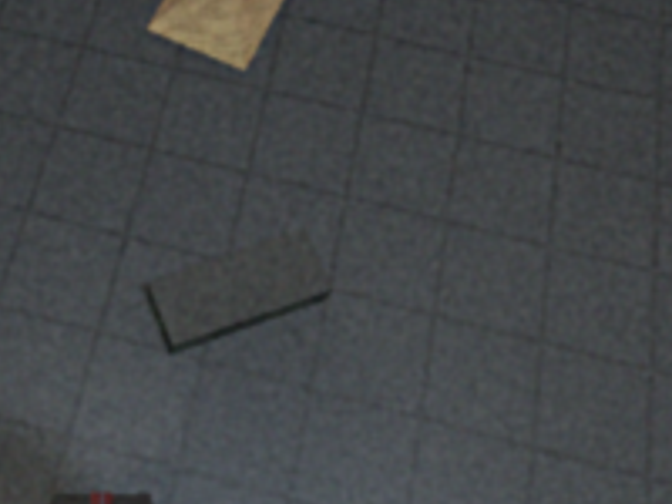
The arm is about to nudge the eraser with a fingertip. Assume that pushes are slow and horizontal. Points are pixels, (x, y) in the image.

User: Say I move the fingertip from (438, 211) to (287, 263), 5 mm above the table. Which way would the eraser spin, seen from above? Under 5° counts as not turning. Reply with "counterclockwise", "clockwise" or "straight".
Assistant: straight
